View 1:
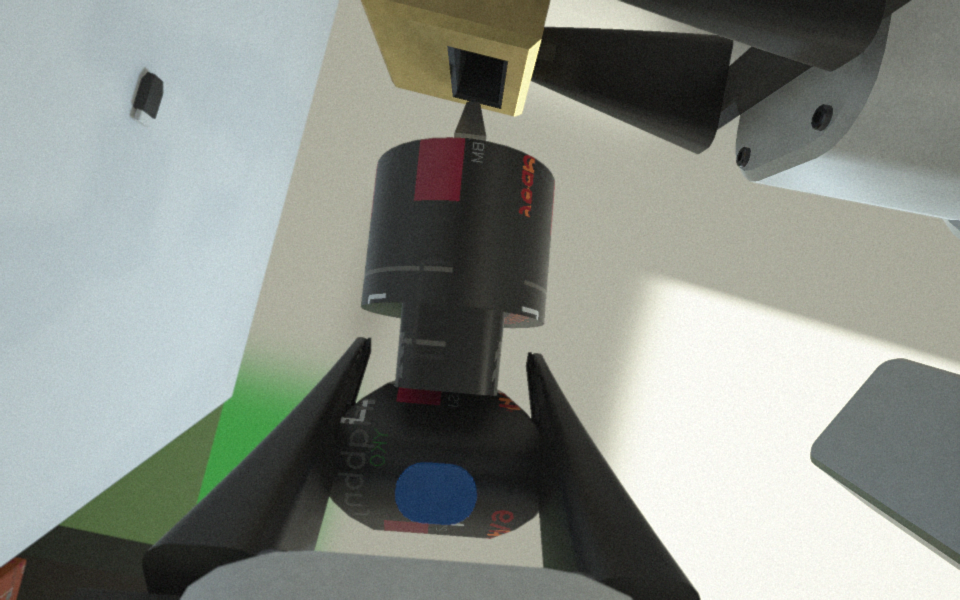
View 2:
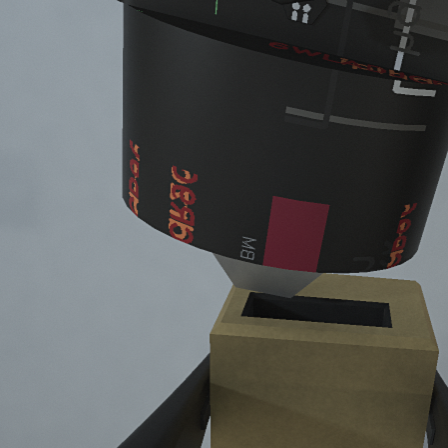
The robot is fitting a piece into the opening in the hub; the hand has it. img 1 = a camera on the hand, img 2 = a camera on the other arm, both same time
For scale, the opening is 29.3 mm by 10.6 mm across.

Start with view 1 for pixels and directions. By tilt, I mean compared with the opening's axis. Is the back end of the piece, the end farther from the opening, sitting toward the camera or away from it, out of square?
Toward the camera

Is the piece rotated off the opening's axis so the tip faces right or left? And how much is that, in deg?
7.8° left

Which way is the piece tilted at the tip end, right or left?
Left

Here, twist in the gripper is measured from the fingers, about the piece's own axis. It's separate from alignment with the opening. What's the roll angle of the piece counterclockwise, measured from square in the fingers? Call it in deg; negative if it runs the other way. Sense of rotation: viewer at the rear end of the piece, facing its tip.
0.0

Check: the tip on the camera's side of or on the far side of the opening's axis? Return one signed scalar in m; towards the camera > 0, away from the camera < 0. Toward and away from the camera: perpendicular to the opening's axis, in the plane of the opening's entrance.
-0.0118

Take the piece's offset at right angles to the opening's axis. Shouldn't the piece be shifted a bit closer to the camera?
Yes

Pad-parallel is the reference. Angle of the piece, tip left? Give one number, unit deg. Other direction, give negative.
0.0

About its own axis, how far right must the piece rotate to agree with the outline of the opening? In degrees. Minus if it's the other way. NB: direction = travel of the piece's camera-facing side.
-1.3

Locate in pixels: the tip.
(472, 112)

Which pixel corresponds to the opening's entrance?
(477, 81)

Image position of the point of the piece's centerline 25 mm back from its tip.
(463, 211)

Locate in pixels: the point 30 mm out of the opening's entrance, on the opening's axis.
(446, 209)

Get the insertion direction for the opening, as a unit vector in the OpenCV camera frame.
[0.24, -0.97, -0.01]

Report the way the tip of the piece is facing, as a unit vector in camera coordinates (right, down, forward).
[0.09, -0.99, 0.11]

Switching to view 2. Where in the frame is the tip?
(264, 288)

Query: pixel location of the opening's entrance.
(318, 309)

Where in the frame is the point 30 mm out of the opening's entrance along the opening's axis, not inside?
(328, 170)

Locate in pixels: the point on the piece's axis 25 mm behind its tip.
(281, 179)

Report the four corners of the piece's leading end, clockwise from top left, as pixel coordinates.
(238, 279), (292, 290), (290, 298), (235, 287)

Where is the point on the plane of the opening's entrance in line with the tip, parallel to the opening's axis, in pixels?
(263, 304)

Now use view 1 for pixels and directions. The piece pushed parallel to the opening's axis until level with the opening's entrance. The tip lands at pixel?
(476, 97)

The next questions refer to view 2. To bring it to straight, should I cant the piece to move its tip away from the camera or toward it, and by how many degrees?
Tip toward the camera, 8.9°

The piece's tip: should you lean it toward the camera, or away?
toward
